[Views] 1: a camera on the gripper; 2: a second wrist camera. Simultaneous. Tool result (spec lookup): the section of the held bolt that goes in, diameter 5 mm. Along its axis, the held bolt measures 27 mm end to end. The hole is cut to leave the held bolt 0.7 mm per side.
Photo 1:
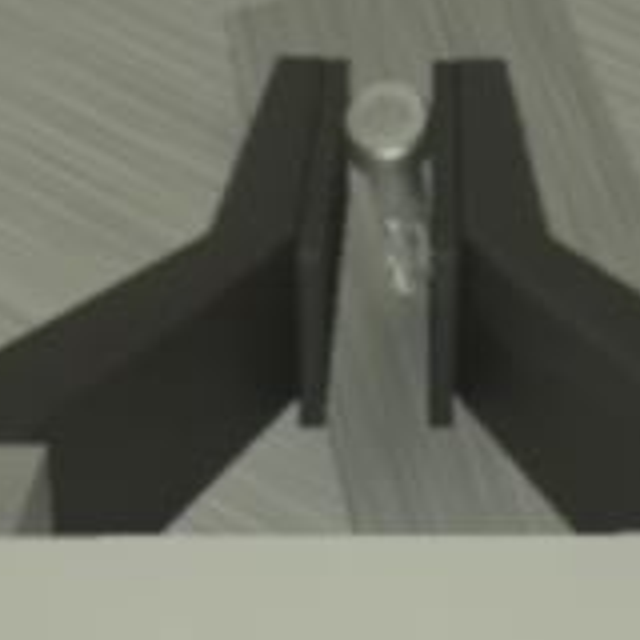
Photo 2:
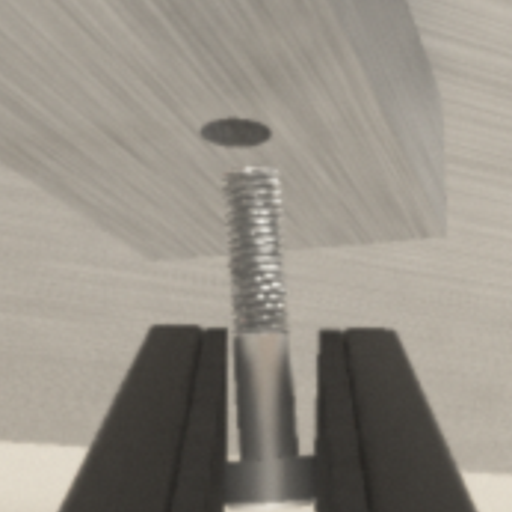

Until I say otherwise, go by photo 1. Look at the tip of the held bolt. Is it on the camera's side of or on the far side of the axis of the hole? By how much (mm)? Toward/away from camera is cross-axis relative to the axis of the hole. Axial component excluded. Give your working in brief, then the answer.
Photo 1: tip at (412, 271), hole at (427, 257)
Photo 2: tip at (250, 173), hole at (236, 133)
Let g be the gap along the axis, d the offset away from photo 1's camera, and s the offset to the right in photo 1
s ≈ -1.5 mm
In photo 1 it looks -1.3 mm out along the axis: 0.37 g + 0.93 d + 0.01 s = -1.3
In photo 2 it looks 3.3 mm out along the axis: 0.91 g + 0.4 d + 0.02 s = 3.3
Solving: g = 5.2 mm, d = -3.4 mm
Answer: camera's side, 3.4 mm

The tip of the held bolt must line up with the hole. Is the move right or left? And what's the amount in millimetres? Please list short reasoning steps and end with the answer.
Tip at (412, 271), hole at (427, 257)
Gap along the axis ≈ 5.1 mm
Pushed straight in, it lands at (413, 290)
Its miss has a component of 14.6 px left
Scale that way ≈ 9.85 px/mm
Offset = 14.6 / 9.85 = 1.5 mm
Answer: right, 1.5 mm

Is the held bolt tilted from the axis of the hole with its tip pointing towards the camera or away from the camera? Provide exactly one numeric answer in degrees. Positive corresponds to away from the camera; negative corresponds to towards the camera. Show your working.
If it were straight, the held bolt would be seen about 21° from end-on
It's seen about 28° from end-on
Its rear end leans 28 - 21 = 7° away from the camera, so its tip points towards the camera
Answer: -7

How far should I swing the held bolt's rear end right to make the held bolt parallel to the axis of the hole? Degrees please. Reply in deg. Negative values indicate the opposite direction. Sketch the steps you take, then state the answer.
Tip at (412, 271)
20 mm back along its center line: (394, 162)
If it were straight, that would be at (412, 185)
The difference has a component of 19.1 px left
At about 11.38 px/mm, that's 19.1 / 11.38 = 1.7 mm
Its rear end leans asin(1.7 / 20) = 5° that way, so its tip points right
Answer: 5

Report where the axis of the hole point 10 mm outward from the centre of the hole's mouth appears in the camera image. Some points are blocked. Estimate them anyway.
(428, 218)

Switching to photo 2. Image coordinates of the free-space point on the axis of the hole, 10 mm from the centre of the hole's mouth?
(233, 240)

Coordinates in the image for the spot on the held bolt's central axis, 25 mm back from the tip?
(270, 476)

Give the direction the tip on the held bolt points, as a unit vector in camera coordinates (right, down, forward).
[-0.07, -0.98, 0.18]

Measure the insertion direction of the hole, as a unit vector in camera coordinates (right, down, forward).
[0.01, -0.96, 0.29]

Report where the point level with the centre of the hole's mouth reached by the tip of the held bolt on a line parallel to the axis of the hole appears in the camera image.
(251, 117)

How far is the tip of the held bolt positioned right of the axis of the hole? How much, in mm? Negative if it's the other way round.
1.3

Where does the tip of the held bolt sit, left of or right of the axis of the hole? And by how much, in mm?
right, 1.3 mm
